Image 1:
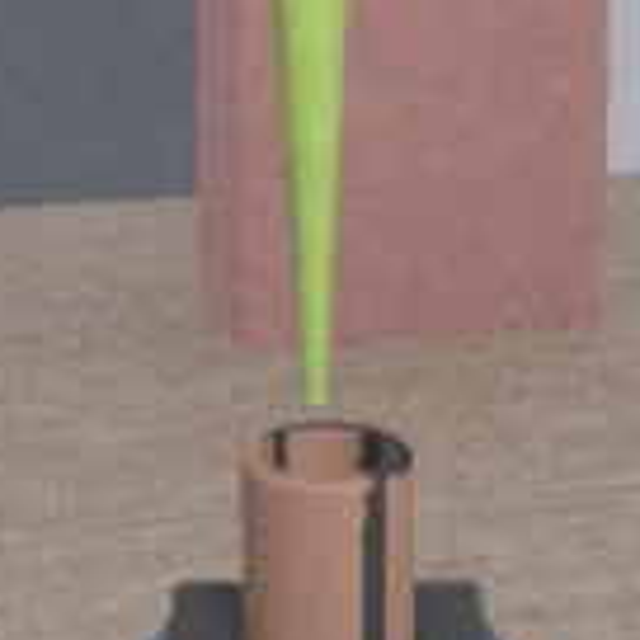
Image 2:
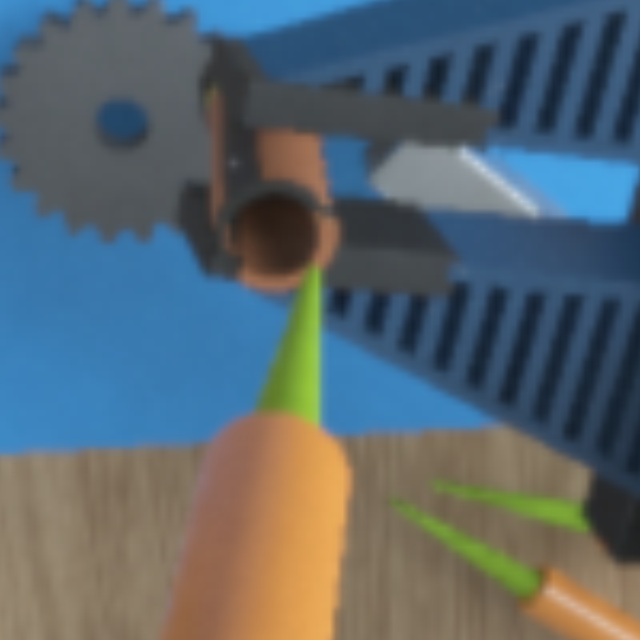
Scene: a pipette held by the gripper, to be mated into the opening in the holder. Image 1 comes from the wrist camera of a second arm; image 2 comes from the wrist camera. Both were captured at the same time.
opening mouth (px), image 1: (327, 451)
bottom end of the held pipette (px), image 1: (315, 403)
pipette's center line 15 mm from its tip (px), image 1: (312, 203)
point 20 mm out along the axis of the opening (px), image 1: (327, 200)
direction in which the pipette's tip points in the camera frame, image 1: [0.02, 1.00, -0.02]
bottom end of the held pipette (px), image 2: (312, 271)
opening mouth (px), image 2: (274, 236)
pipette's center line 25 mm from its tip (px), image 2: (293, 377)
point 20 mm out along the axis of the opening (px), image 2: (281, 316)
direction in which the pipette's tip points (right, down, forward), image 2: [0.14, -0.34, 0.93]
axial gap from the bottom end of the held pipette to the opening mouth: 5.4 mm
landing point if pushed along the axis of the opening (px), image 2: (309, 250)
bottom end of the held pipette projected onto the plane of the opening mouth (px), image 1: (315, 473)

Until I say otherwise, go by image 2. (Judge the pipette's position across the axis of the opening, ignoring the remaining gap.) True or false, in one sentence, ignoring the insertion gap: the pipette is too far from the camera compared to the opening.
True, it is too far from the camera.

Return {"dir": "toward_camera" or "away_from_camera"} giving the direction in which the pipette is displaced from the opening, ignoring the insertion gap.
{"dir": "away_from_camera"}

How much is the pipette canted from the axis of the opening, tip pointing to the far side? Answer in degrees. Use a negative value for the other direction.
1

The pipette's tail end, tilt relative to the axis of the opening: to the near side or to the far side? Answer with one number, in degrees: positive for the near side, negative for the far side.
1

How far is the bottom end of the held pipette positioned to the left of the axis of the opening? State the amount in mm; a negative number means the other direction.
-3.7

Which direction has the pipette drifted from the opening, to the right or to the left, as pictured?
It has drifted to the right.

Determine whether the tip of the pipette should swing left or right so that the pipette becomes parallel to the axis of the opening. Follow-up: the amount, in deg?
left, 7°

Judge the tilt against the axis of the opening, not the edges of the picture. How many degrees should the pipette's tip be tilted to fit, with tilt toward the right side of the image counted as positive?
-7°

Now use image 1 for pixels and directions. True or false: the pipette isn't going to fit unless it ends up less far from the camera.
False

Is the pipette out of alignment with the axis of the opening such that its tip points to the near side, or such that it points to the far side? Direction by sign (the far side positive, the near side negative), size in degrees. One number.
-7

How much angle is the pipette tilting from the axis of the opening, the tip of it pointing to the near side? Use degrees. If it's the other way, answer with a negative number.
7

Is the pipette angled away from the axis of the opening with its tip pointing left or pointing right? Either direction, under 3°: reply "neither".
neither
